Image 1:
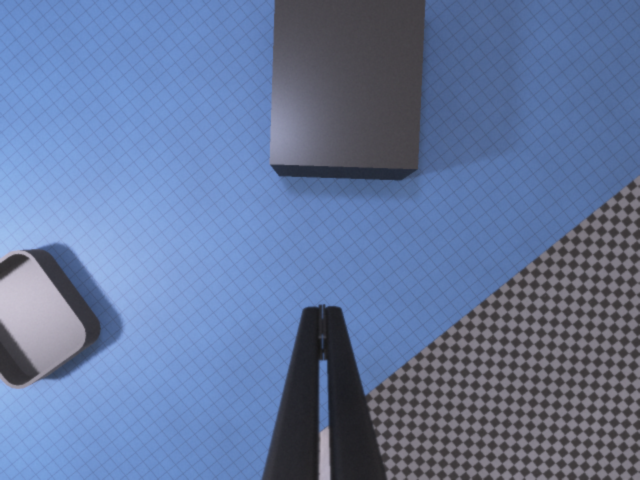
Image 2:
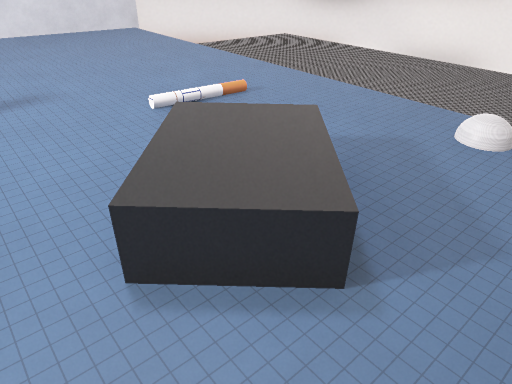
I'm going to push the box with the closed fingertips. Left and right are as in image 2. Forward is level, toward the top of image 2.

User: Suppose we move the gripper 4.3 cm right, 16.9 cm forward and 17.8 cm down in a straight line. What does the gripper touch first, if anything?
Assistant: The box
